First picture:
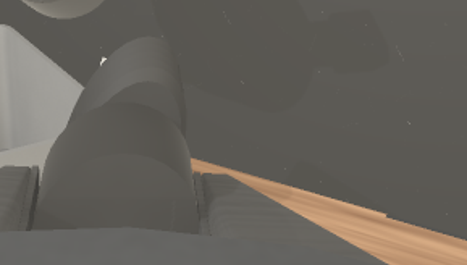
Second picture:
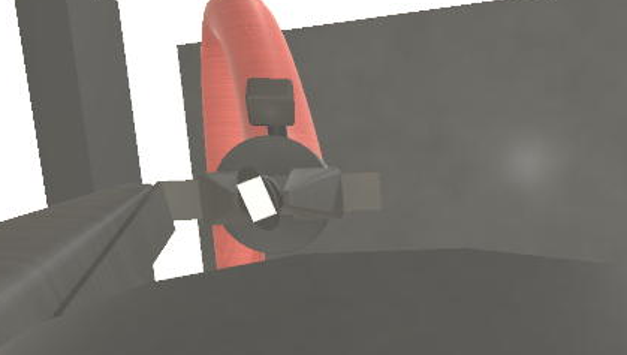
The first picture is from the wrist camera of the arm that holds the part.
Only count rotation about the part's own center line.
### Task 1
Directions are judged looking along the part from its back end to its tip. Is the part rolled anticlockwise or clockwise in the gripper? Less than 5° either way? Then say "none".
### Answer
Clockwise
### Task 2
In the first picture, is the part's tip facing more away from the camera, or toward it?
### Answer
Away
